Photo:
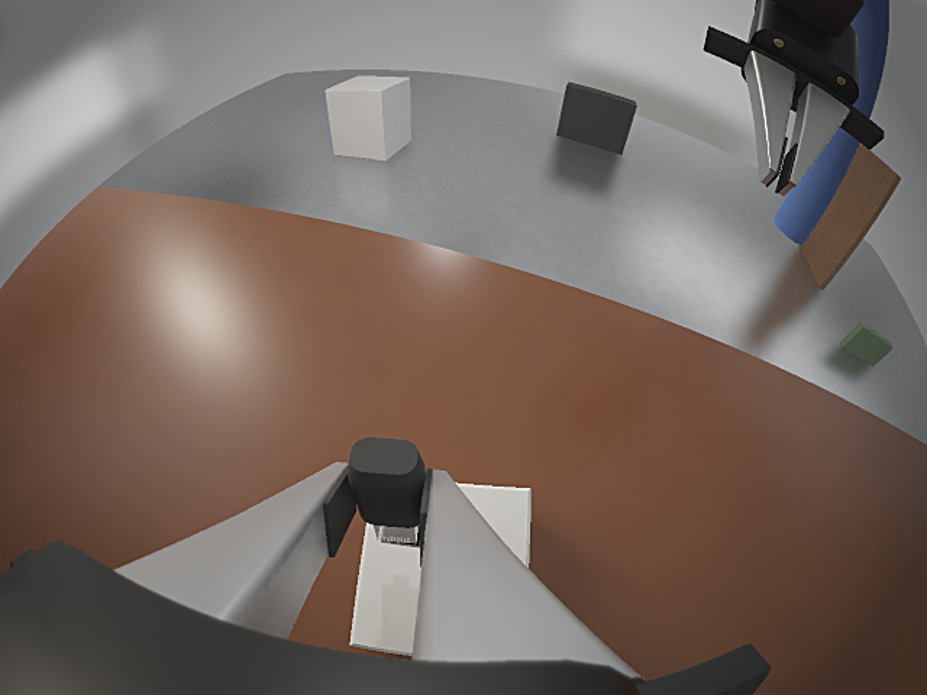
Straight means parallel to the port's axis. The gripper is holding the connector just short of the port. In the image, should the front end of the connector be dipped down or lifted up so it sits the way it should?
up
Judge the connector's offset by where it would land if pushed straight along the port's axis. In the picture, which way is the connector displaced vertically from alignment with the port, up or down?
Down
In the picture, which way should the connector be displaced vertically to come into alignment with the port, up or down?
Up
